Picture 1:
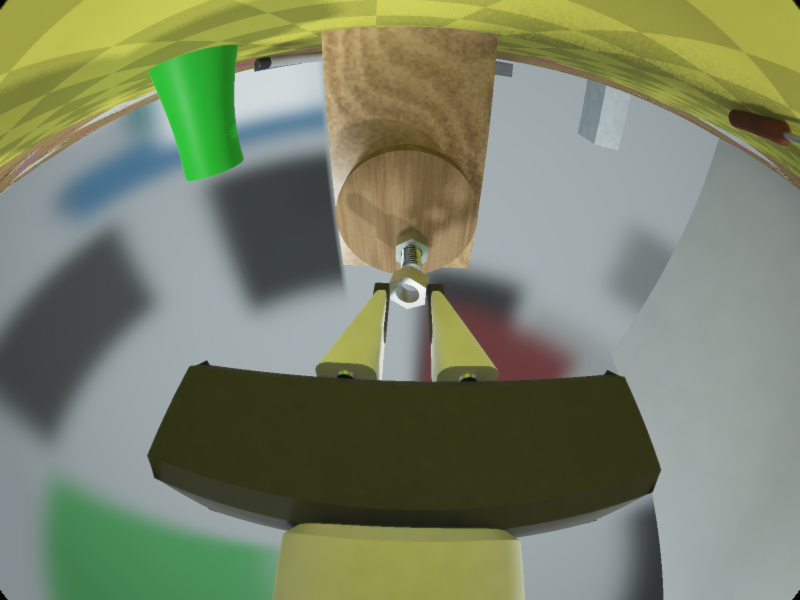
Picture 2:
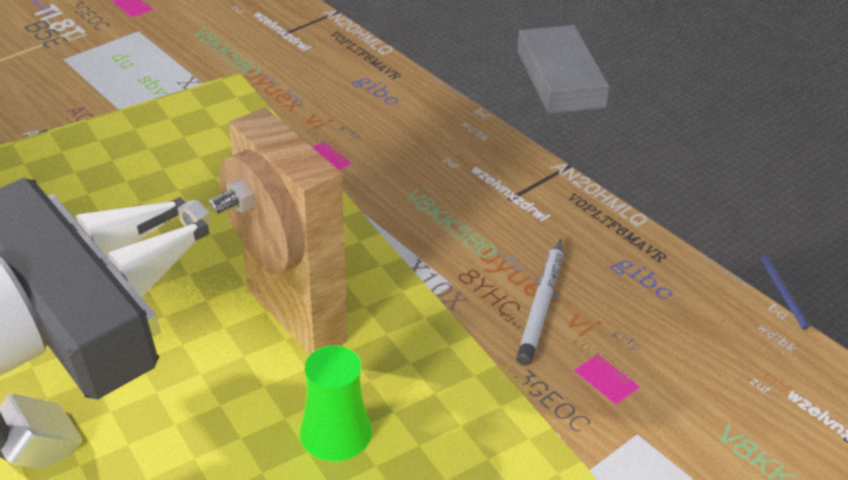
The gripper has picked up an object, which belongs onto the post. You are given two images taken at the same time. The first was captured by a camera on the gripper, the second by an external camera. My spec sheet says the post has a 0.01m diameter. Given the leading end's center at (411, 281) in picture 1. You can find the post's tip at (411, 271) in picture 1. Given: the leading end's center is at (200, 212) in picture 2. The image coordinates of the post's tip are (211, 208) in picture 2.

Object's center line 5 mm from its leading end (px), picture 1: (408, 288)
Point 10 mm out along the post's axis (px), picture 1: (411, 285)
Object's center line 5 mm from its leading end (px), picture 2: (193, 217)
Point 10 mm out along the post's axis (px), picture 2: (196, 215)
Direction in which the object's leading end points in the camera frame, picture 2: [0.65, -0.51, 0.57]
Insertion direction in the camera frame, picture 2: [0.79, -0.40, 0.47]
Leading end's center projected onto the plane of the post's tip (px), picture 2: (211, 207)
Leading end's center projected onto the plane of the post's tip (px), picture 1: (411, 271)
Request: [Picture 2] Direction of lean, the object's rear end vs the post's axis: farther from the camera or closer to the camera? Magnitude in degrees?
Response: 8 degrees closer
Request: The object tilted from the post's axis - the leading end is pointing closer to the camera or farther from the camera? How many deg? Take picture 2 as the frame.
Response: 8 degrees farther
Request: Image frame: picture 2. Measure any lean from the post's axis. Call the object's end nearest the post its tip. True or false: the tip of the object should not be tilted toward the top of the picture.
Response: True
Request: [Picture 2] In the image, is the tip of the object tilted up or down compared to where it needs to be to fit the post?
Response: up
